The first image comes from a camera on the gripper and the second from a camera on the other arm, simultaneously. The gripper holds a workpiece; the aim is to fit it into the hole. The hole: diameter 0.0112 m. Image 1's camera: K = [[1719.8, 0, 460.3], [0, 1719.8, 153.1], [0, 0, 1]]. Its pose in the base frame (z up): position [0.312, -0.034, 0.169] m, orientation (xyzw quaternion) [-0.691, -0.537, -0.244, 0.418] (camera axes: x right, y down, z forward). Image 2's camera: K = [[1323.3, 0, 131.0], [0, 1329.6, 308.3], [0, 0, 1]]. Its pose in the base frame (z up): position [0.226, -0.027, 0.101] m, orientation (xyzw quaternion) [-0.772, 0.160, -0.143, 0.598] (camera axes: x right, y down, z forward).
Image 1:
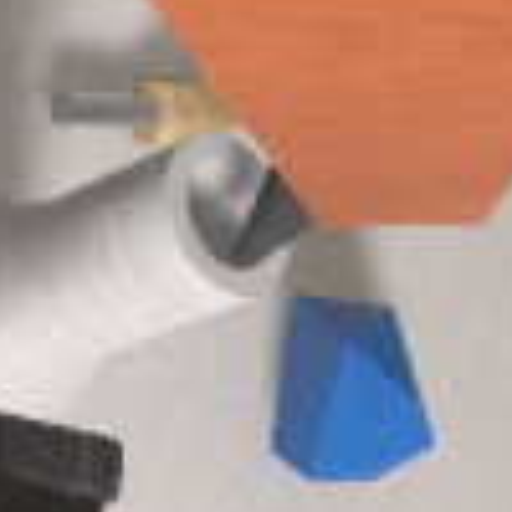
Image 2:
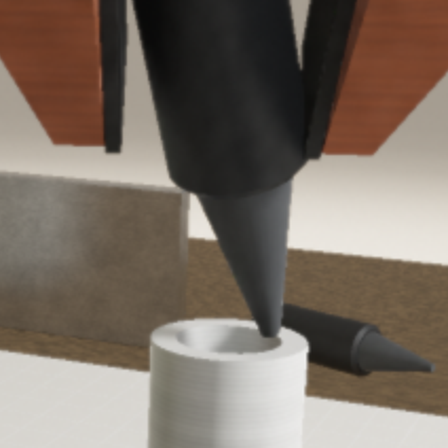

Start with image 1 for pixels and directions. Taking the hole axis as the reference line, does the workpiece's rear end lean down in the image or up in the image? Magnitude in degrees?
20° up

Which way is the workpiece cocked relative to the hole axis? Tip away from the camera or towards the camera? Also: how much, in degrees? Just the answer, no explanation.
7° away

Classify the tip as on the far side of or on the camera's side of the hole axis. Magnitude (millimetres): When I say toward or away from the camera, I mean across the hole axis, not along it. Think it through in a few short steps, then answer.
Image 1: tip at (242, 258), hole at (230, 213)
Image 2: tip at (270, 332), hole at (228, 339)
Let g be the gap along the axis, d the offset away from image 1's camera, and s the offset downward in image 1
s ≈ 4.4 mm
In image 1 it looks -0.6 mm out along the axis: 0.77 g + 0.64 d - 0.01 s = -0.6
In image 2 it looks 4.3 mm across the axis (right is positive): -0.61 d + 0.79 s = 4.3
Solving: g = 0.4 mm, d = -1.4 mm
Answer: 1.4 mm to the camera's side
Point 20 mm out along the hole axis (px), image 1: (392, 146)
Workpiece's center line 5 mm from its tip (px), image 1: (268, 228)
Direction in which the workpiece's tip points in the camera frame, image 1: [-0.54, 0.59, 0.60]
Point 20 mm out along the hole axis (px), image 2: (238, 147)
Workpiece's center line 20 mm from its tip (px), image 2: (240, 162)
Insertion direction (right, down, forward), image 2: [-0.03, 0.97, 0.24]
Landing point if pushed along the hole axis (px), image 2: (270, 337)
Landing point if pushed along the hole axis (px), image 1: (238, 260)

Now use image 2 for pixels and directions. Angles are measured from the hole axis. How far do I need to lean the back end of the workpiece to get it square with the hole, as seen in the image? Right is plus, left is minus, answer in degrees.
12°

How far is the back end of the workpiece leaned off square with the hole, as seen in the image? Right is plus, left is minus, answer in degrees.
-12°
